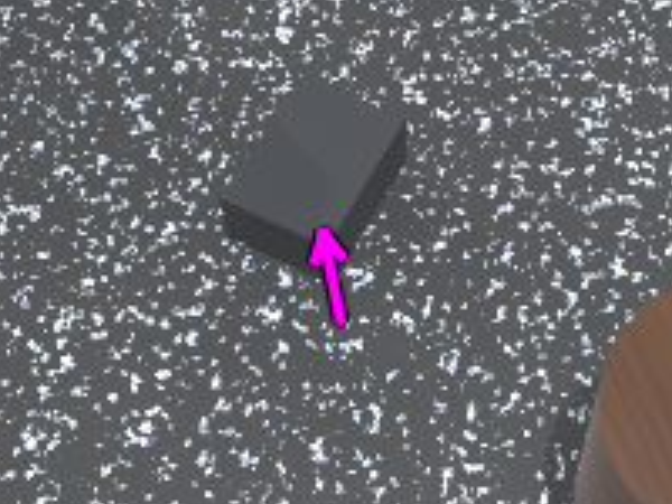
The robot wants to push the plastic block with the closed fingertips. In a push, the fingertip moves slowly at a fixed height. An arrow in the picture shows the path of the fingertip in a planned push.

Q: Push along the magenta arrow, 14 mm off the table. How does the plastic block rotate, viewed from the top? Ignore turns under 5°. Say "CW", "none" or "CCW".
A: none

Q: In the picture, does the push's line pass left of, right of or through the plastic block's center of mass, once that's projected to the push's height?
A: Through it

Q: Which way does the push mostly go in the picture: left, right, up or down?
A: up

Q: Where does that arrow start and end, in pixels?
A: From (340, 320) to (323, 232)
